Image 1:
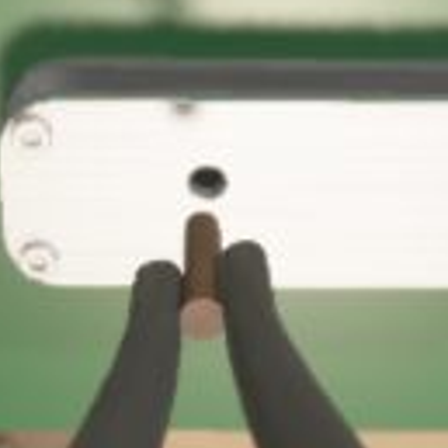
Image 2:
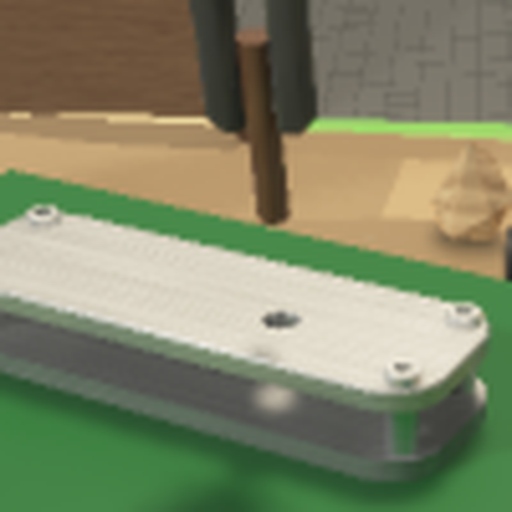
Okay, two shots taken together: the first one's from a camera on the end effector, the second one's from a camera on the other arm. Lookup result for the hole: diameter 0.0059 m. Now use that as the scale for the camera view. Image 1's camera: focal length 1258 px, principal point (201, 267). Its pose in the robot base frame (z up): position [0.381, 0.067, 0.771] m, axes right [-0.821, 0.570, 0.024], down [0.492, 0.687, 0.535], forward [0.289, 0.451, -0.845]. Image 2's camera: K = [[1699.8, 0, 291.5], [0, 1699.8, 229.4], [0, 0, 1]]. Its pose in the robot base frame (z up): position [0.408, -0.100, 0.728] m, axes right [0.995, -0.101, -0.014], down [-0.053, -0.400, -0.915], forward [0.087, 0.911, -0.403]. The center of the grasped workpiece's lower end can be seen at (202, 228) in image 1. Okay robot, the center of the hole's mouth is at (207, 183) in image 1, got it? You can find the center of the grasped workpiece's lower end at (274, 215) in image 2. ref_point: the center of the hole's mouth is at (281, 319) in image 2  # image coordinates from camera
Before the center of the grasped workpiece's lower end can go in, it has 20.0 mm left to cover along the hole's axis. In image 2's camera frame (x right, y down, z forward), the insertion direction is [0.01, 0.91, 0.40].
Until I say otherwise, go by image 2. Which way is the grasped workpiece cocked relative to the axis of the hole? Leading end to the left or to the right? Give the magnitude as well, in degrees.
4.4° right
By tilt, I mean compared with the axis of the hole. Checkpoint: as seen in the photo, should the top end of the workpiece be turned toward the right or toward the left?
right
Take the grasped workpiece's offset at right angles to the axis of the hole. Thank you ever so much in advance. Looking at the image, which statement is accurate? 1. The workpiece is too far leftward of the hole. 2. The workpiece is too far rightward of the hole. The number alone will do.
1
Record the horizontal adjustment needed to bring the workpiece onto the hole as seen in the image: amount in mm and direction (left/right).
0.9 mm right
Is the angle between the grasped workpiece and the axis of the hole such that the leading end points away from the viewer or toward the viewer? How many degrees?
10.5° away
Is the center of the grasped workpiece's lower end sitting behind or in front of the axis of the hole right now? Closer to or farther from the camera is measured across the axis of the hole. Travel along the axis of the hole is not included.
In front
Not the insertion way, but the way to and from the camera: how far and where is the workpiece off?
4.0 mm too close to the camera
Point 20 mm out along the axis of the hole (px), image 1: (211, 252)
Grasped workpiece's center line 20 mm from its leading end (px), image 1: (202, 282)
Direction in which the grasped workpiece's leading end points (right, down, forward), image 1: [0.00, -0.36, 0.93]
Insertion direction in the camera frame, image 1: [-0.02, -0.53, 0.84]
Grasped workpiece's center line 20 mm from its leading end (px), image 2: (261, 103)
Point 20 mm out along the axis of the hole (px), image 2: (279, 205)
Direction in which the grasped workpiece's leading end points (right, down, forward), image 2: [0.09, 0.82, 0.56]
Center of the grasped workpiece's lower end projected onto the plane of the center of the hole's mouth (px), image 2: (276, 331)
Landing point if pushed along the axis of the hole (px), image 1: (199, 160)
